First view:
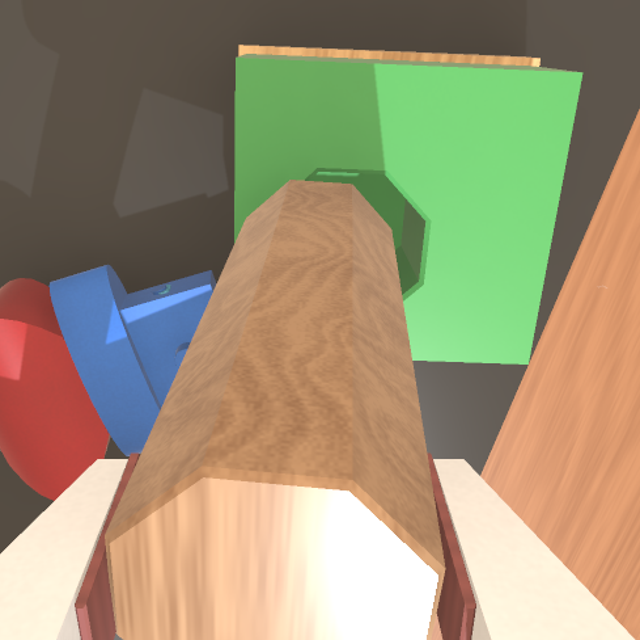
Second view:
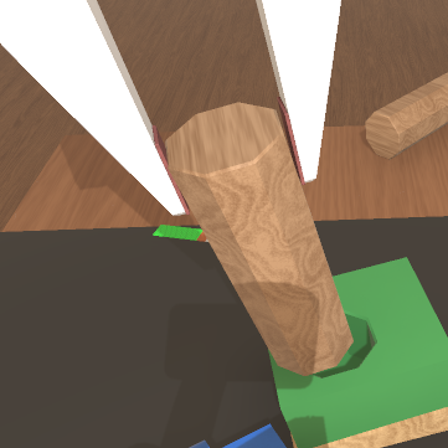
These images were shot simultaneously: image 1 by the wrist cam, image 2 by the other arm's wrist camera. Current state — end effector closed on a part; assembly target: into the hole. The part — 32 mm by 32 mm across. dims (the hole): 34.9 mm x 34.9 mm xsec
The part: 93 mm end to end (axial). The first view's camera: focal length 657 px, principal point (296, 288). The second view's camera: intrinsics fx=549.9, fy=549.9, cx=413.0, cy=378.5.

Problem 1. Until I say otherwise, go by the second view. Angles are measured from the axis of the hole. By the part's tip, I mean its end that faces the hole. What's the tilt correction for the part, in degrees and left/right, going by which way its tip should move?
4.2° left

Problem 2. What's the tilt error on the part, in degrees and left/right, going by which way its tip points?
4.2° right

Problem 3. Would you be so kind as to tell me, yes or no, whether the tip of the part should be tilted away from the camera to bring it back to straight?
No

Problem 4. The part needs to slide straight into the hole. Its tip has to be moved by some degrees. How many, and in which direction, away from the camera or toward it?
4.2 degrees, toward the camera.
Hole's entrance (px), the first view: (346, 250)
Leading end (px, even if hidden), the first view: (316, 250)
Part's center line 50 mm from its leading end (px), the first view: (301, 369)
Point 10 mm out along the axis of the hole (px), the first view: (350, 264)
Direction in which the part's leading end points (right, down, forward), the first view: [0.08, -0.42, 0.90]
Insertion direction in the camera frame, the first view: [0.00, -0.36, 0.93]
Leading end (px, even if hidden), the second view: (313, 342)
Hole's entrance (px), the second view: (330, 341)
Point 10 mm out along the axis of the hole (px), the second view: (325, 324)
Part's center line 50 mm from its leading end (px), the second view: (273, 252)
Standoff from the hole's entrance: 2 mm
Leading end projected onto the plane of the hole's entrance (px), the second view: (314, 345)
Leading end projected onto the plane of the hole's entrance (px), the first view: (316, 248)
